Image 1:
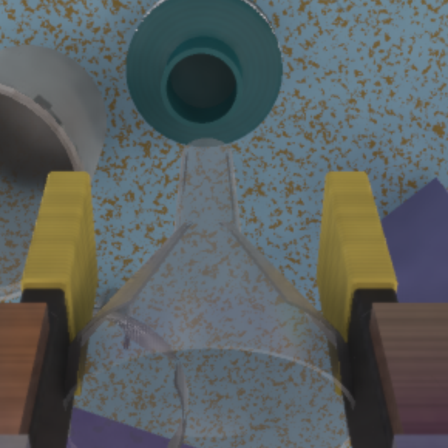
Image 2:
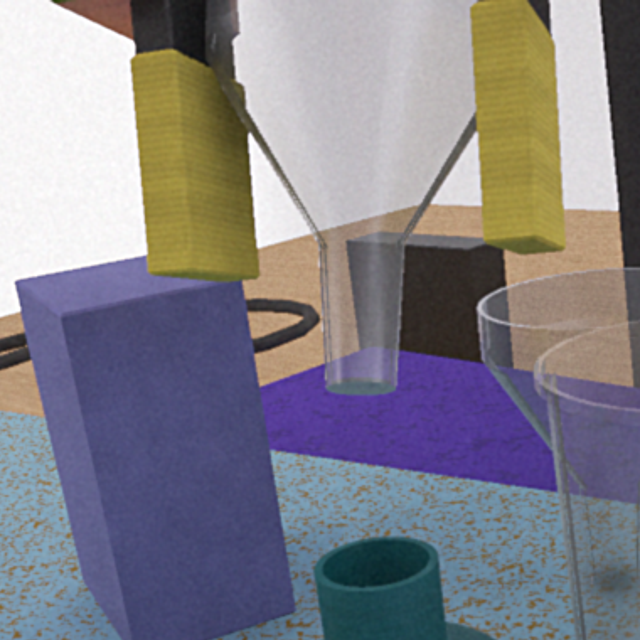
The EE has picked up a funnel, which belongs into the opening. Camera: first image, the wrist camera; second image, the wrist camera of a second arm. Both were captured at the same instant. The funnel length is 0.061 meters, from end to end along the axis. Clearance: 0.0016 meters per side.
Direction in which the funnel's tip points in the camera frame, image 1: [0.00, -0.74, 0.67]
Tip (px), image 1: (206, 156)
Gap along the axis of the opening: 25 mm
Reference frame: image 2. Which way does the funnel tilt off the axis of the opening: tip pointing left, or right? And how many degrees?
8° left
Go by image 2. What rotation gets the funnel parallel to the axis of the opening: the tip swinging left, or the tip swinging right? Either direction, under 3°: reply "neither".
Right
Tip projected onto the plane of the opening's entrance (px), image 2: (380, 537)
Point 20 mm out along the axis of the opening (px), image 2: (359, 437)
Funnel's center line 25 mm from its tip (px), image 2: (361, 227)
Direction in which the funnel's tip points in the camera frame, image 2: [0.00, 0.99, -0.12]
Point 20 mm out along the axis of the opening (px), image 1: (198, 108)
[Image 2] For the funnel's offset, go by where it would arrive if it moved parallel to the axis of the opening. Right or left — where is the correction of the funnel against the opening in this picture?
Left
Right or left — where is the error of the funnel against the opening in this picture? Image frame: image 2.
Right
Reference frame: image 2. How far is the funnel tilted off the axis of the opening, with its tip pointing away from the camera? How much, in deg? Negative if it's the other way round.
-28
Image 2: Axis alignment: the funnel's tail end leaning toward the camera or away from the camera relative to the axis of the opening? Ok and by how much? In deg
28° away
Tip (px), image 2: (361, 388)
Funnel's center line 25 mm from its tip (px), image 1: (207, 250)
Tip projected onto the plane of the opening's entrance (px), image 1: (209, 126)
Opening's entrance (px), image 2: (376, 562)
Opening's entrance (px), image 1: (201, 88)
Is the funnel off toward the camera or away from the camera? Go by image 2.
away from the camera
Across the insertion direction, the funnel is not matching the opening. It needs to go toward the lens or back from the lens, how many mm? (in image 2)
Toward the lens, 9 mm.
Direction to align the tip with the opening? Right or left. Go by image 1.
Left
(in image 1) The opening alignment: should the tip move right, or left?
Left
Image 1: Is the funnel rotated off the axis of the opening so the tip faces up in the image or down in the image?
Up
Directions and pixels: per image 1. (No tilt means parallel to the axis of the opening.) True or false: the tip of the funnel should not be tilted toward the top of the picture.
True
